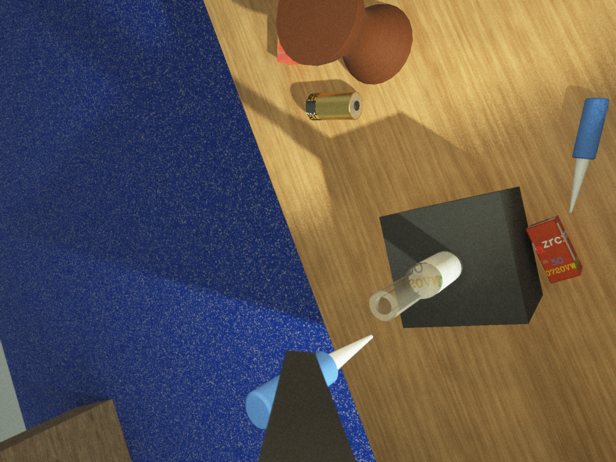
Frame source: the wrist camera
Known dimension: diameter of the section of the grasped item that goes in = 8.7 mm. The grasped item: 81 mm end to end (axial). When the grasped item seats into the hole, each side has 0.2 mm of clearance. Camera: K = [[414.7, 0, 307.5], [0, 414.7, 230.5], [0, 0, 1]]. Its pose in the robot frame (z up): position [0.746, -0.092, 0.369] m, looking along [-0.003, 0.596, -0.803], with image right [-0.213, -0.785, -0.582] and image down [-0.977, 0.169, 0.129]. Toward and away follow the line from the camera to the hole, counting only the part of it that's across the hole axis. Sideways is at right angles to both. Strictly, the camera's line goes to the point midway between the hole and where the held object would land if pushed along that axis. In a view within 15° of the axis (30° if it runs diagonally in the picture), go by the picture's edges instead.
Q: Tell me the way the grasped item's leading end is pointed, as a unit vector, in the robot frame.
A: [0.00, -0.06, -1.00]
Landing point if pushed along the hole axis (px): (377, 331)
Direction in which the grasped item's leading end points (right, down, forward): [0.62, -0.14, 0.77]
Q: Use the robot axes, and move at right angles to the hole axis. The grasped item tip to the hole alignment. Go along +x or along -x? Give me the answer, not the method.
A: +x
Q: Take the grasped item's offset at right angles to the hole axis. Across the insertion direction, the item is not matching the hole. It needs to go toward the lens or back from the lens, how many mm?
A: Toward the lens, 11.6 mm.
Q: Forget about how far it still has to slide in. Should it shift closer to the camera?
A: Yes
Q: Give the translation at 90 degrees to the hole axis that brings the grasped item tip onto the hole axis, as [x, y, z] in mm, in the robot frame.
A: [13.4, -6.3, 0.0]
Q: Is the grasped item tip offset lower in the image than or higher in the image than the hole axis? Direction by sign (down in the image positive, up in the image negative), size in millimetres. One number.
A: +9.1
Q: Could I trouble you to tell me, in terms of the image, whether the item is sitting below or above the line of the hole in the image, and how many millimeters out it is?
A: Below, 9.1 mm
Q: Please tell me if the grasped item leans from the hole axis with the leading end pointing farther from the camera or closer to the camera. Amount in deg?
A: Closer, 3°
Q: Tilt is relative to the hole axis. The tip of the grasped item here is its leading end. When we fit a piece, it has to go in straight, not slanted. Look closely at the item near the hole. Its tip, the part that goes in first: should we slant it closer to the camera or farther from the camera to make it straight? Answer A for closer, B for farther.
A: B
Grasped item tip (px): (371, 336)
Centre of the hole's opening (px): (383, 306)
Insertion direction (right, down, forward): [0.58, -0.13, 0.80]
